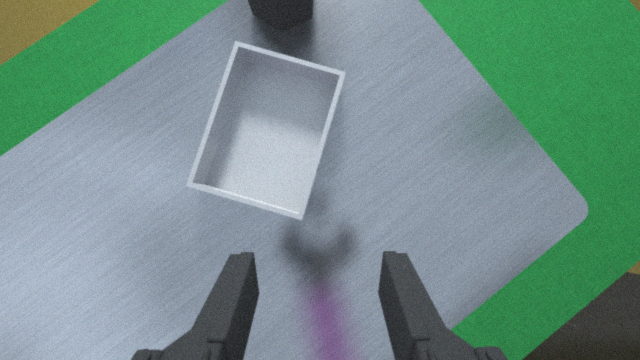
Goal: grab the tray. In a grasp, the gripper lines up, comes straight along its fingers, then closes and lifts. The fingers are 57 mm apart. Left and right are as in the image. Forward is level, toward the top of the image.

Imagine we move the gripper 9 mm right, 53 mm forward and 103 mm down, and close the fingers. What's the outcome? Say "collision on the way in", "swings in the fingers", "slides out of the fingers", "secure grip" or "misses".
secure grip

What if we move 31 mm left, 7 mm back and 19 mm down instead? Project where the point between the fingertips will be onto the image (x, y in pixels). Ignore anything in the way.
[259, 276]

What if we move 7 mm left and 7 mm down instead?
[305, 269]

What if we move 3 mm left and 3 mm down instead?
[312, 271]

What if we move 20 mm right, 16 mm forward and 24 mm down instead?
[355, 232]

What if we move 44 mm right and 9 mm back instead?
[415, 293]

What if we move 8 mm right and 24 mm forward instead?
[335, 221]

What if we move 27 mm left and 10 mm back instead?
[259, 294]
